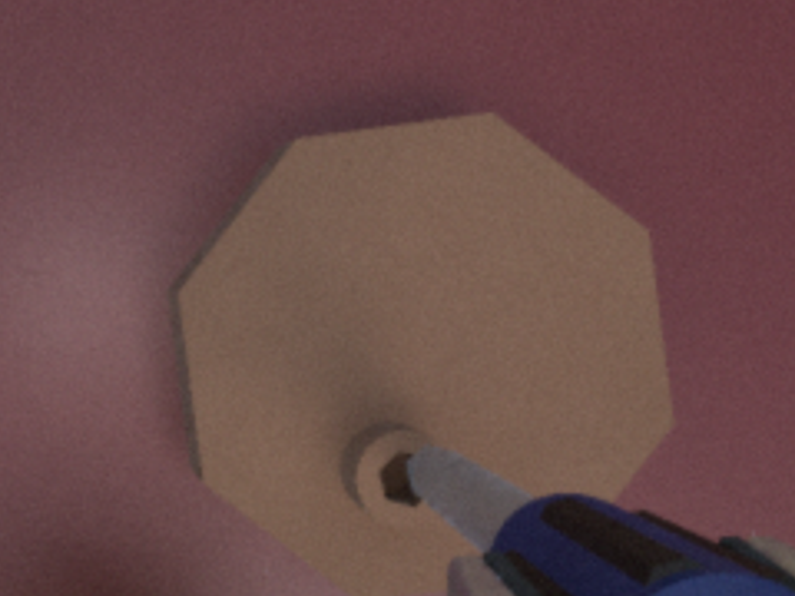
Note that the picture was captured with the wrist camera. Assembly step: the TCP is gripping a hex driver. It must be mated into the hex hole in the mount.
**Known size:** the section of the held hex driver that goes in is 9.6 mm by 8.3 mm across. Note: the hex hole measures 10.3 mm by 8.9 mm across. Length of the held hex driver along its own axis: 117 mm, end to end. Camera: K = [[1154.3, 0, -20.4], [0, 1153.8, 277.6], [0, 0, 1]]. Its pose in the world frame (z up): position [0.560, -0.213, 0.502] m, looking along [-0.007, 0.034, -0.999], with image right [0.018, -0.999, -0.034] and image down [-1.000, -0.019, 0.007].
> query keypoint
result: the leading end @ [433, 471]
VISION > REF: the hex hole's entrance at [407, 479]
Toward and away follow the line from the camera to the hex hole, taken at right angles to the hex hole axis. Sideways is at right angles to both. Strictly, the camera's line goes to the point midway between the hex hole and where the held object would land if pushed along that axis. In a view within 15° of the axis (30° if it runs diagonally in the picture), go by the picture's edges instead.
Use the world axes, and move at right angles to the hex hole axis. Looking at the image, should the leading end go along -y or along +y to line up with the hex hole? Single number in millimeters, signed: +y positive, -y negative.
2.0

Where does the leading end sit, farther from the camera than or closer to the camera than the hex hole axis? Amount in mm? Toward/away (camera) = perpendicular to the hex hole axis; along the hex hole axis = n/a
Farther, 0.7 mm

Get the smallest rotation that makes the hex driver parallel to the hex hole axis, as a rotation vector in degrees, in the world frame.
[9, -2, 0]

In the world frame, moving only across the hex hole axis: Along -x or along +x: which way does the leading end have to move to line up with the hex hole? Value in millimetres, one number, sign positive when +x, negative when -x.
-2.7

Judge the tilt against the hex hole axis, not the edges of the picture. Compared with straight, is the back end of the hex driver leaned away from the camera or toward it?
Toward the camera

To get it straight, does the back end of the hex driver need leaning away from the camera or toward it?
Away from the camera

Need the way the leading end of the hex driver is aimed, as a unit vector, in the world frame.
[-0.03, -0.16, -0.99]

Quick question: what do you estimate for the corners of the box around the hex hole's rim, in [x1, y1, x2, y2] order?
[379, 452, 434, 506]

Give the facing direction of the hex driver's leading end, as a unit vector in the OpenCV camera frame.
[0.20, 0.03, 0.98]

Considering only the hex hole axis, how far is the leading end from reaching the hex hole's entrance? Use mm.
7.1 mm

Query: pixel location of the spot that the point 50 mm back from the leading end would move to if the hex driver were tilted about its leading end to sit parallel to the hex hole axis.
[576, 541]

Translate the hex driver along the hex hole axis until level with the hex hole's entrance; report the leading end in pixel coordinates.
[419, 464]

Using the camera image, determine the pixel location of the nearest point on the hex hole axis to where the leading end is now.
[421, 487]
